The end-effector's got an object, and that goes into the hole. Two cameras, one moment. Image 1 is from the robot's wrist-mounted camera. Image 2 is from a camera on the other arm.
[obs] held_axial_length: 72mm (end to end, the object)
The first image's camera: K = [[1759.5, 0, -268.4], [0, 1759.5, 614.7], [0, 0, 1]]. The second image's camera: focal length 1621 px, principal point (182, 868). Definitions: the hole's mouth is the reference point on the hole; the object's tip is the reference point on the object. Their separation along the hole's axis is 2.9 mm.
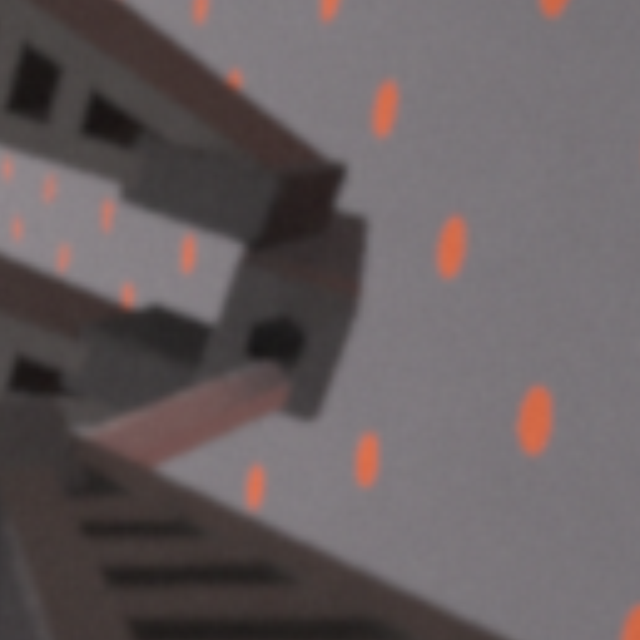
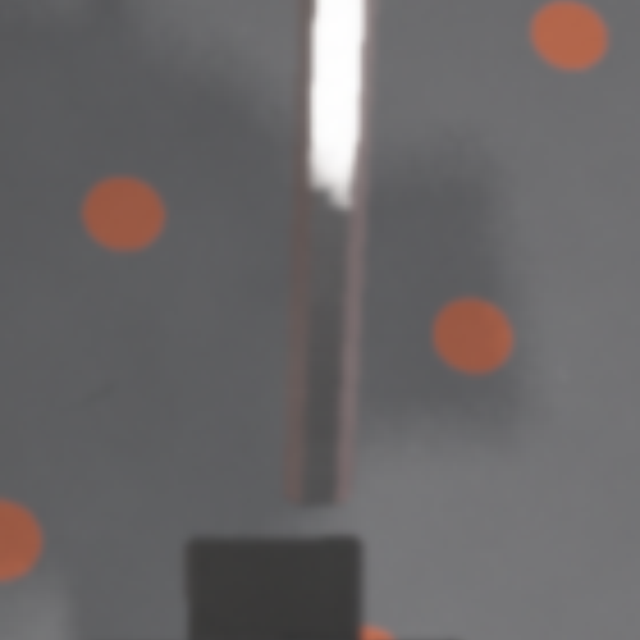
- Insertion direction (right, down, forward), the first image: [0.33, -0.37, 0.87]
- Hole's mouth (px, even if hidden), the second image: (274, 541)
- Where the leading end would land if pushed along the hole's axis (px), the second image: (317, 540)
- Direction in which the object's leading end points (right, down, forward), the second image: [0.00, 0.89, 0.46]
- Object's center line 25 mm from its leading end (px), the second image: (333, 102)
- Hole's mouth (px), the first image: (275, 345)
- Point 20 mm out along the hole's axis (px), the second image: (273, 242)
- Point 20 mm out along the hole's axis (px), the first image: (259, 405)
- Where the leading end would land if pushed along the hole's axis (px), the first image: (269, 378)

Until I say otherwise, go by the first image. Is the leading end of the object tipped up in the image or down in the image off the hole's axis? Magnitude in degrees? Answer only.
Down, 2 degrees

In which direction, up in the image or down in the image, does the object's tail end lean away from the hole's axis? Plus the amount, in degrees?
Up, 2 degrees
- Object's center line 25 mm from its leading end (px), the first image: (136, 443)

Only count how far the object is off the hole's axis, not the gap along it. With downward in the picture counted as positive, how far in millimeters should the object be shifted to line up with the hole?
-3 mm
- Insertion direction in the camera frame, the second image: [0.01, 0.99, 0.14]
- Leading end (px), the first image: (266, 386)
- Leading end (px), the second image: (317, 499)

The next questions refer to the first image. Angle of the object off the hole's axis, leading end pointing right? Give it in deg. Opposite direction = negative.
+19

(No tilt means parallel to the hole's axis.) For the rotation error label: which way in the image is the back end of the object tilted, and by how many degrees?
Left, 19°
